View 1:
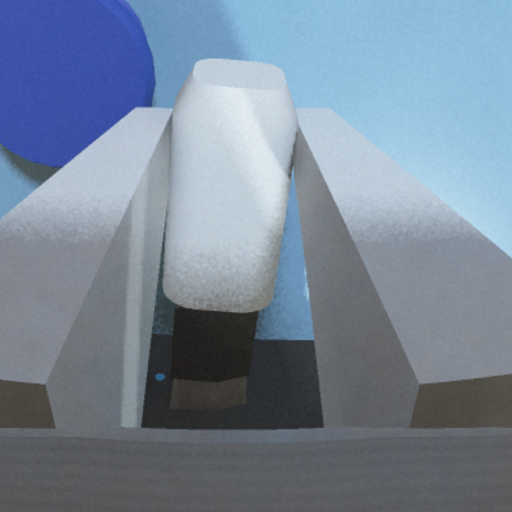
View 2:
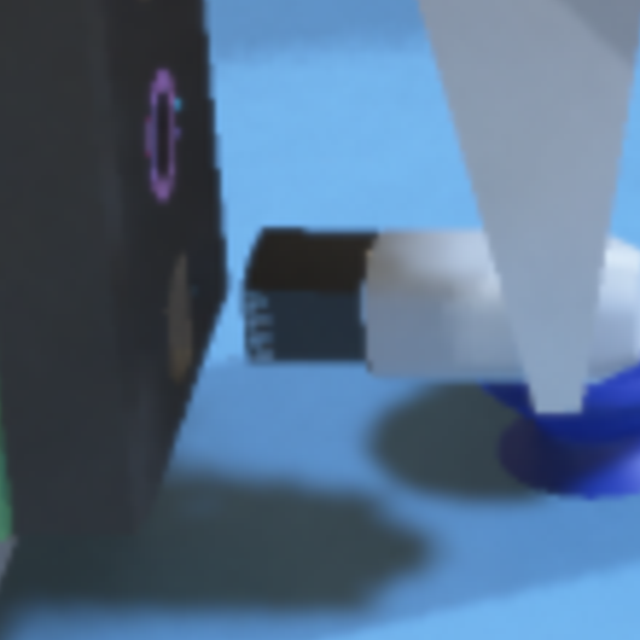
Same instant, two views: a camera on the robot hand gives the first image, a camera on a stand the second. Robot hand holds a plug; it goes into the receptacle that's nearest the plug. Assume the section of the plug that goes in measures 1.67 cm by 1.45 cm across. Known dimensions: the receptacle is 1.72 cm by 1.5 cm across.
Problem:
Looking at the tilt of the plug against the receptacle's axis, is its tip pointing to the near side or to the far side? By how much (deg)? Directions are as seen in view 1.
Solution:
0 degrees
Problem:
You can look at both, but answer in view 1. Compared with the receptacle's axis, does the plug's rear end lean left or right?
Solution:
right
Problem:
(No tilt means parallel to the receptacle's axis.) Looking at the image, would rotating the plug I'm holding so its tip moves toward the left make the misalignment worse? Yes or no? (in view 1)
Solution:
Yes
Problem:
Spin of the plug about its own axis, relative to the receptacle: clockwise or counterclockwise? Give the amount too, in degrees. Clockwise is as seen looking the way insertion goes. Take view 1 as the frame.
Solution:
1 degree counterclockwise
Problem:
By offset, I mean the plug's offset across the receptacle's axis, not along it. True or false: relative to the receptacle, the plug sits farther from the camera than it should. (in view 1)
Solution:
False
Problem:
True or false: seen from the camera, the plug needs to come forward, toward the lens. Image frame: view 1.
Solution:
False
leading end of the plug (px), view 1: (210, 353)
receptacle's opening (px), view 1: (209, 381)
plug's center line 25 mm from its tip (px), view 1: (221, 248)
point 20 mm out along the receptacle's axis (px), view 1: (211, 308)
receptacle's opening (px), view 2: (179, 322)
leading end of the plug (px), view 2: (253, 302)
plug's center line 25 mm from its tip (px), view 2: (422, 304)
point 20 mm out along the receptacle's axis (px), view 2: (314, 321)
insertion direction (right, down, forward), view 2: [-1.00, 0.02, 0.04]
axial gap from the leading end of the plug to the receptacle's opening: 11.3 mm
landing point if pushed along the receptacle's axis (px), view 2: (177, 302)
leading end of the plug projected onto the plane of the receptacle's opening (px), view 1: (209, 392)
